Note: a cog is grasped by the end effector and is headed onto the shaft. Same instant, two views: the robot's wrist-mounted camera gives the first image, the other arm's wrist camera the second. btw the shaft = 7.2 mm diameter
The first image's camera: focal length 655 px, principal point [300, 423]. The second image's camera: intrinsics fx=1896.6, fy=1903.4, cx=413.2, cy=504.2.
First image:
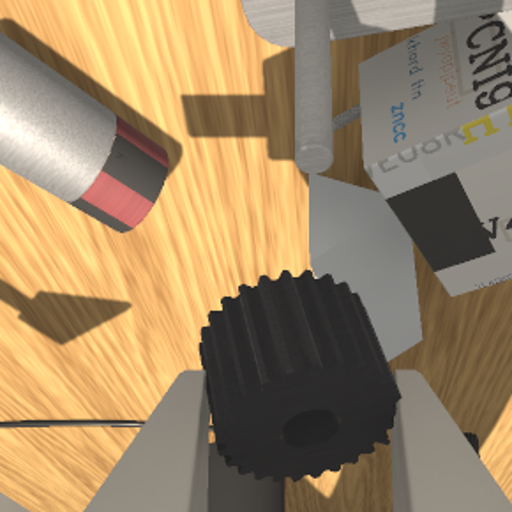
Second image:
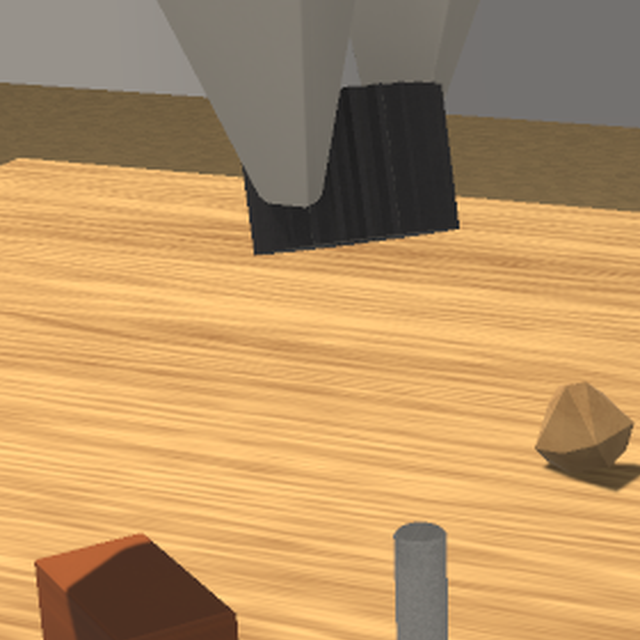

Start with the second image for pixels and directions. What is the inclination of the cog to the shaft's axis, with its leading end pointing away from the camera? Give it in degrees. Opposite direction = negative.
-17
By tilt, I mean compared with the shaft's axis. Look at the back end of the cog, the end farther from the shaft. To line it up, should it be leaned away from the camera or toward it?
Toward it
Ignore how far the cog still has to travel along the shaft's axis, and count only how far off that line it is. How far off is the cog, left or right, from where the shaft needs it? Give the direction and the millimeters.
7.2 mm left
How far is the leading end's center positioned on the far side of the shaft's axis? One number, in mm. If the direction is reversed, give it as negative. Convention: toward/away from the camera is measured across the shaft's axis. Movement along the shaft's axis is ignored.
-2.0
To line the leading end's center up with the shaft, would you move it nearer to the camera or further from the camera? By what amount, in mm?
further, 2.0 mm
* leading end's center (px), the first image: [284, 337]
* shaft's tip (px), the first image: [313, 161]
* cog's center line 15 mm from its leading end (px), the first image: [306, 413]
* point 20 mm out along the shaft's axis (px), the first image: [314, 249]
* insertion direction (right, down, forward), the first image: [0.00, -0.92, 0.40]
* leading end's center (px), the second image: [357, 241]
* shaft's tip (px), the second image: [420, 531]
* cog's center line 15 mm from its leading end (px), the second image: [341, 120]
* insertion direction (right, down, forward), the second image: [0.02, 0.91, 0.41]
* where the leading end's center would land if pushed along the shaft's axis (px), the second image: [367, 539]
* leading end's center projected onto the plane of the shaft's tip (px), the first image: [286, 137]
